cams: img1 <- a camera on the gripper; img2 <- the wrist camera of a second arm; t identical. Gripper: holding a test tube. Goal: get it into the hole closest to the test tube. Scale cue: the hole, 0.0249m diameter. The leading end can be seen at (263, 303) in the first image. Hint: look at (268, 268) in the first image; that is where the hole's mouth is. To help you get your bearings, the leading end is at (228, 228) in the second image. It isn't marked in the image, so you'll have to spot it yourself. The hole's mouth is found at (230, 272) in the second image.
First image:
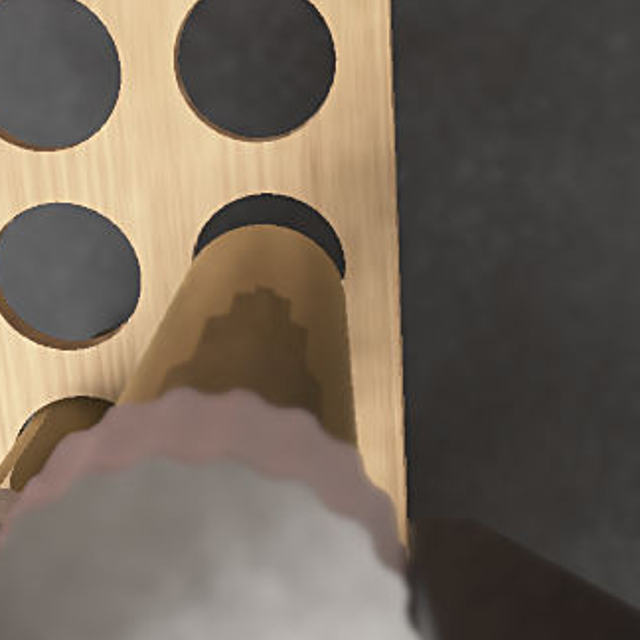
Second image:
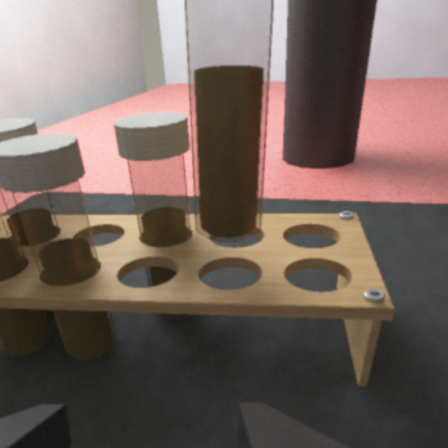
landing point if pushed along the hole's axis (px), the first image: (272, 268)
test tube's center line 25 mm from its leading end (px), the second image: (228, 157)
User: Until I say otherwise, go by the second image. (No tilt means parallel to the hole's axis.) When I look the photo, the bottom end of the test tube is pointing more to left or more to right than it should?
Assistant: left
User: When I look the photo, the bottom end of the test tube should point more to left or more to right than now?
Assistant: right
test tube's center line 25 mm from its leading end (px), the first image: (253, 356)
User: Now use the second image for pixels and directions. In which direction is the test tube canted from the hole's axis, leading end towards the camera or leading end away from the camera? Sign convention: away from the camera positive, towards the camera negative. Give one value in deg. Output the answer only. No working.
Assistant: 1
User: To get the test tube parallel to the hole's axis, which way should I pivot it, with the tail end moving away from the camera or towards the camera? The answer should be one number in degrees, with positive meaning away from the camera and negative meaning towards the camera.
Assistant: 1
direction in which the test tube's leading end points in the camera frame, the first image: [-0.02, -0.23, 0.97]
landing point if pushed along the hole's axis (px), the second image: (229, 273)
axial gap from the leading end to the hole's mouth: 19 mm
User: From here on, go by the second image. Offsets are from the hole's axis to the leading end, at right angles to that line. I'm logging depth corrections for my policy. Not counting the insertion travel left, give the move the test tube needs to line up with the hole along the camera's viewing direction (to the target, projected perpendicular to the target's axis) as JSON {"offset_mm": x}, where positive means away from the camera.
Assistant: {"offset_mm": 1}
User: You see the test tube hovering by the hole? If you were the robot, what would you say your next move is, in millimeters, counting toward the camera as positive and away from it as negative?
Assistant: -1 mm
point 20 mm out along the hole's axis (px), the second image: (228, 224)
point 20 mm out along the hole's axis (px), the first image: (259, 305)
